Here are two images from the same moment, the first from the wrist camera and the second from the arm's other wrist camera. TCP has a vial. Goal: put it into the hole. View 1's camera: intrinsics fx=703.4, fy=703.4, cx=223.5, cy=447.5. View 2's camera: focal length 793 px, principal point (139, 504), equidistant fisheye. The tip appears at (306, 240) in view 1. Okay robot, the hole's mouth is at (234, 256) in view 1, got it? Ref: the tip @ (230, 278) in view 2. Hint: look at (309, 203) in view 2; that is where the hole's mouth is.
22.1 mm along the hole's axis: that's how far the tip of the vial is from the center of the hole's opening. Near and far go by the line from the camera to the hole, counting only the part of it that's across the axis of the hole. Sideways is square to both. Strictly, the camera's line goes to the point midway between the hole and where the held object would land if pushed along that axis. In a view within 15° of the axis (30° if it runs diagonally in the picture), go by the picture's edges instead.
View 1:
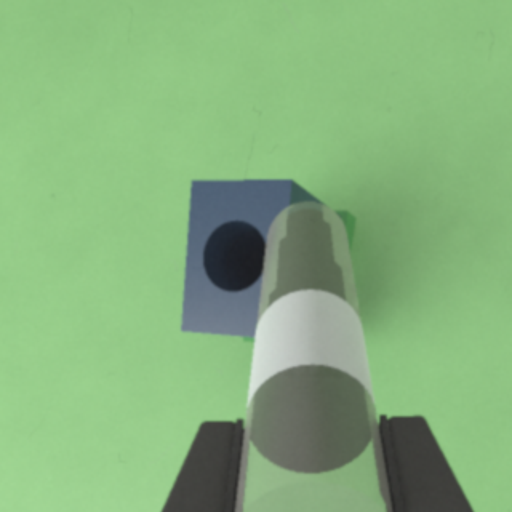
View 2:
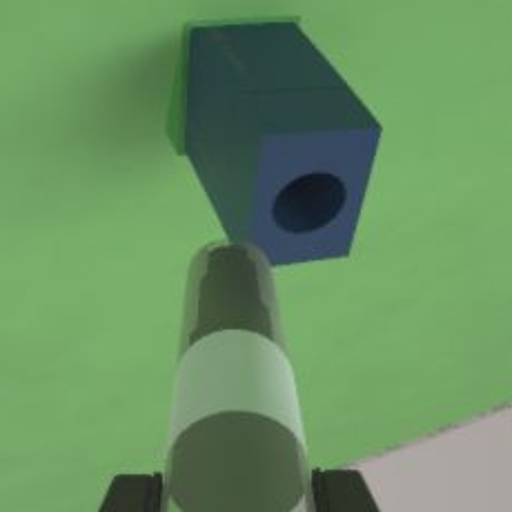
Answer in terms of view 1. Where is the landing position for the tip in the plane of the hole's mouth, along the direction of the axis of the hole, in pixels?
(327, 251)
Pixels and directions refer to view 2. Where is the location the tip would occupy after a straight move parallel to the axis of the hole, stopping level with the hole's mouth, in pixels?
(204, 223)
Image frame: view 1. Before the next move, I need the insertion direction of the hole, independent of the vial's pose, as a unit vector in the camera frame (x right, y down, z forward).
[0.39, -0.12, 0.91]
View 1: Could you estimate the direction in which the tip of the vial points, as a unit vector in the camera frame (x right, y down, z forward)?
[0.09, -0.57, 0.82]
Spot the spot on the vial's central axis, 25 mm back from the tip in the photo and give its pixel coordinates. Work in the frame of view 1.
(307, 274)
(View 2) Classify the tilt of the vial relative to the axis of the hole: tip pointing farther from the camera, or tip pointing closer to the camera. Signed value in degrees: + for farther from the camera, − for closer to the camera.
32
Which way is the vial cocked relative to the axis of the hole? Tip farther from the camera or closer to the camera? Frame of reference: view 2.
farther
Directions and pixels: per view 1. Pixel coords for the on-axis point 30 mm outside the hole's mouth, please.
(194, 242)
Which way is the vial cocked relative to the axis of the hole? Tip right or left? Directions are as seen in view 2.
right
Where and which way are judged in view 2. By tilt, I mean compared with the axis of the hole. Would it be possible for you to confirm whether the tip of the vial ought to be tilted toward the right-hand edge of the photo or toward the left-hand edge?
It ought to be tilted toward the left-hand edge.
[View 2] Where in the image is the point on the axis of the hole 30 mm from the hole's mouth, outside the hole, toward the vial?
(352, 276)
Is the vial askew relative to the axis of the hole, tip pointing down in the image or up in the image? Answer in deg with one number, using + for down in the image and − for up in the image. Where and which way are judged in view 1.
-19
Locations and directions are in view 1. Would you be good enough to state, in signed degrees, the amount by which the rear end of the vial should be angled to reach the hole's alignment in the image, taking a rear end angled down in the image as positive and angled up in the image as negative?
-19°
